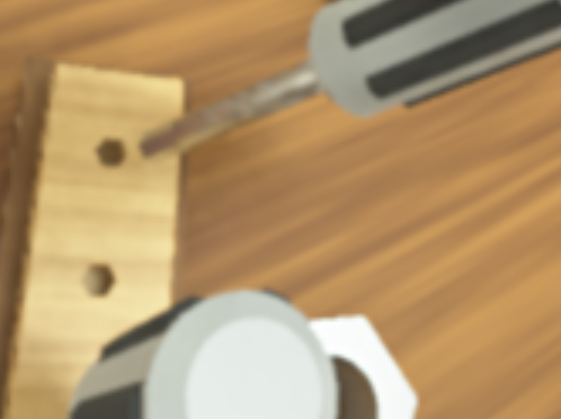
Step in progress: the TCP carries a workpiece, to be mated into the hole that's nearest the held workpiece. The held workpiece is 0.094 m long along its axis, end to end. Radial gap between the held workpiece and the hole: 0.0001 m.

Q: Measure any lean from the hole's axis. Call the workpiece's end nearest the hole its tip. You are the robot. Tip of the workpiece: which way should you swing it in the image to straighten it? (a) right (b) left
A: a
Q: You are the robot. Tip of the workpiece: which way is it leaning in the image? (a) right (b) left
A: b
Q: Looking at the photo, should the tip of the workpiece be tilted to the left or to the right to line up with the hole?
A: To the right.
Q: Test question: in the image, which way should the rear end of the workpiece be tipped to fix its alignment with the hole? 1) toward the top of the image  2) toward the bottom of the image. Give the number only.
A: 2
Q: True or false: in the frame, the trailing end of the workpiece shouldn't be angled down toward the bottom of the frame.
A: False
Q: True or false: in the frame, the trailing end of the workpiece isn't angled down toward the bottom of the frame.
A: True
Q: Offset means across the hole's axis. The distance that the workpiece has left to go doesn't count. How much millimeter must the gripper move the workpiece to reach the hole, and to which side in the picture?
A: 6.0 mm to the left
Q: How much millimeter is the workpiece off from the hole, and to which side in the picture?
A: 6.0 mm to the right
